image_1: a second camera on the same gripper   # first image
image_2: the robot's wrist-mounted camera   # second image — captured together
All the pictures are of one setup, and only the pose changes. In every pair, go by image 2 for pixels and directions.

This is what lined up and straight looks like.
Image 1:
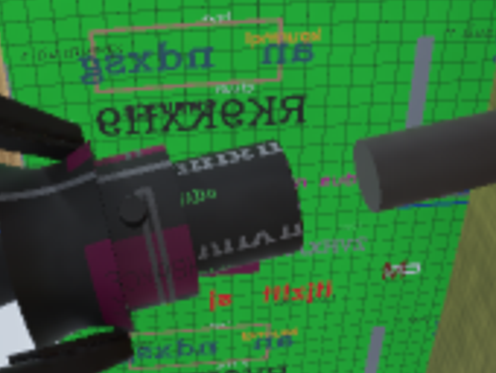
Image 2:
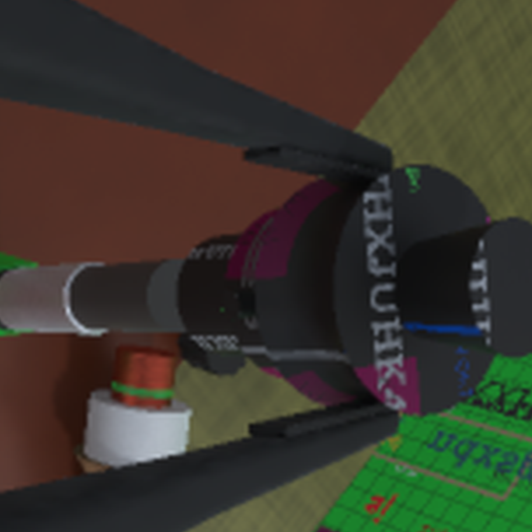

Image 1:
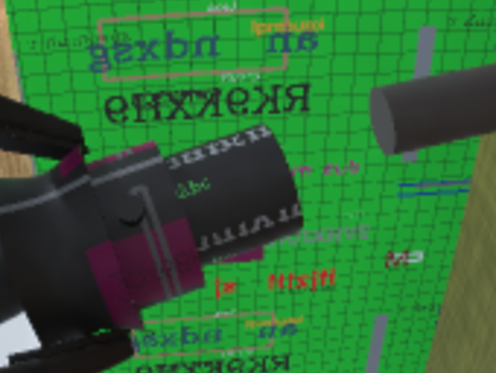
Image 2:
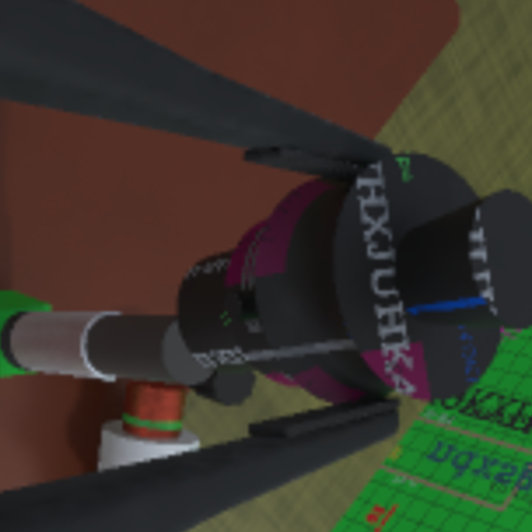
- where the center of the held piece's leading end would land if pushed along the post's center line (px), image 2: x=155, y=313

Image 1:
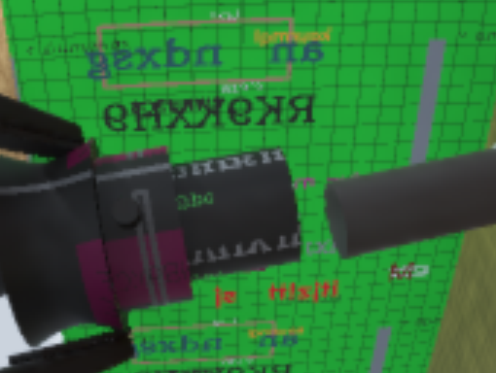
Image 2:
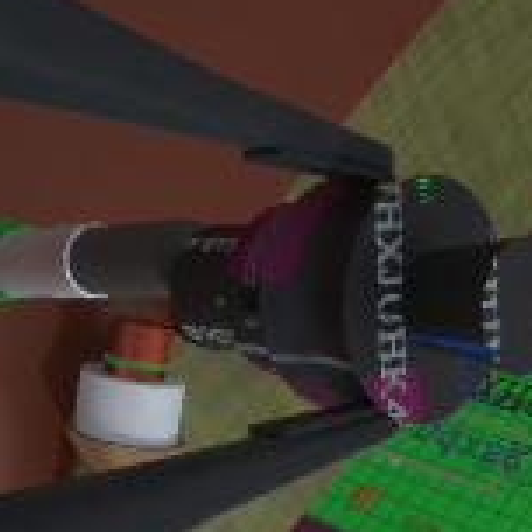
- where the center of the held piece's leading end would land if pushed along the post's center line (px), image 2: x=194, y=284
